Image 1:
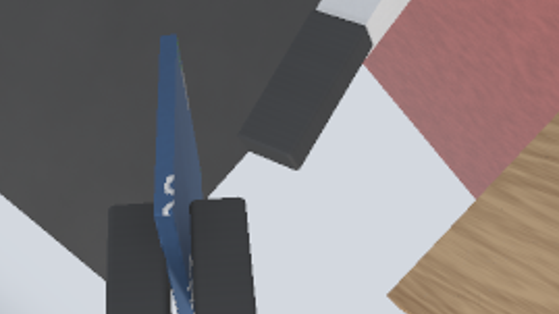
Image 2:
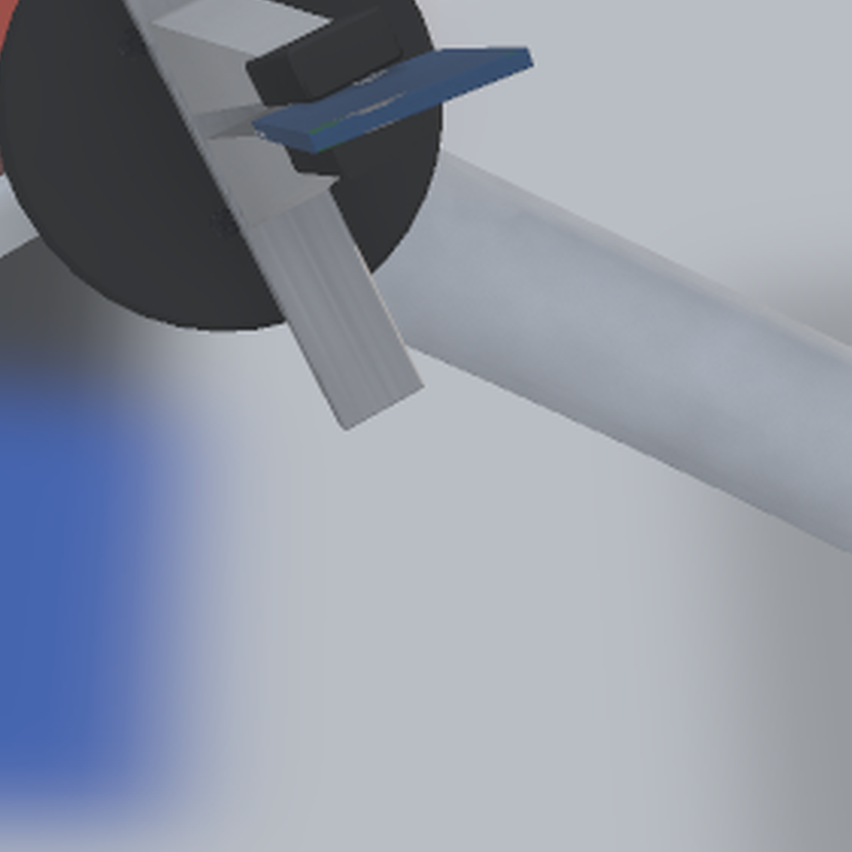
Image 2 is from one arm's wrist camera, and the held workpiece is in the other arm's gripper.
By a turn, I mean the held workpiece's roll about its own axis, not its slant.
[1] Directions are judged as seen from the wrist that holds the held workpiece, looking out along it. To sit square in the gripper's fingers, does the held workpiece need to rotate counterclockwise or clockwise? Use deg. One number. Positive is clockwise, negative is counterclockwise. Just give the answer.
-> 5
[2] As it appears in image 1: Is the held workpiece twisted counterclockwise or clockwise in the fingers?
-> Counterclockwise
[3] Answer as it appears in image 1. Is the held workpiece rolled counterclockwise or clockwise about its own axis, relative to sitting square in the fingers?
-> Counterclockwise
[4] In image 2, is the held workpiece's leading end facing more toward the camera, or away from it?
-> Toward
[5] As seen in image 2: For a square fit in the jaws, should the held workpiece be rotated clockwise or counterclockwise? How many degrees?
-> Counterclockwise, 5 deg
